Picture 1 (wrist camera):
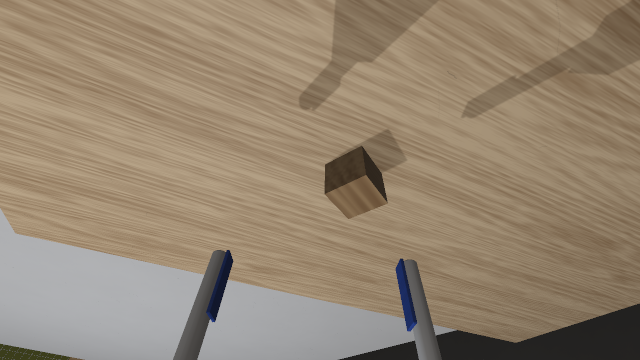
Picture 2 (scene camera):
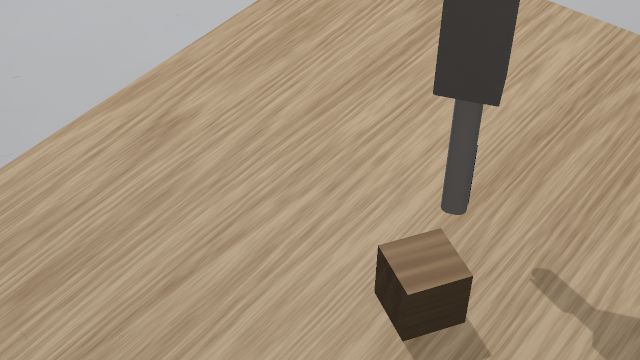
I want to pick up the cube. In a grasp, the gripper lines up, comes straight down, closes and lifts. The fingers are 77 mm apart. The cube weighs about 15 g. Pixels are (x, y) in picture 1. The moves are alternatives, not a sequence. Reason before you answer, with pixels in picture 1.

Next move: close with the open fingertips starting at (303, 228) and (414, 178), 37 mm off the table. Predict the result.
Way in: clear.
Between the pads: nothing. They close 8 mm short of it.
Answer: The fingers miss it, and close on air.

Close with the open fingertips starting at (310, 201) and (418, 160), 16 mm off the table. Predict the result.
Way in: clear.
The fingers overlap it by 13 mm from their tips.
Width at the pads: 29 mm
Once gripped, the pads press on it head-on.
Weight: about 15 g
Center of mass: (355, 183), 1 mm horizontally from the middle of where it's gripped
The pads can hold that.
Answer: It's held firmly, and lifts cleanly.

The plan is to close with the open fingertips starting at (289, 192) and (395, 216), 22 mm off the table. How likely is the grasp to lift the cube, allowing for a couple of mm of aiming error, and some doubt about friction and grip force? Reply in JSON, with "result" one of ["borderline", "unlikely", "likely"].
Way in: clear.
The fingers overlap it by 7 mm from their tips.
They meet a corner or a slope.
That's too steep for friction to hold.
Answer: {"result": "unlikely"}
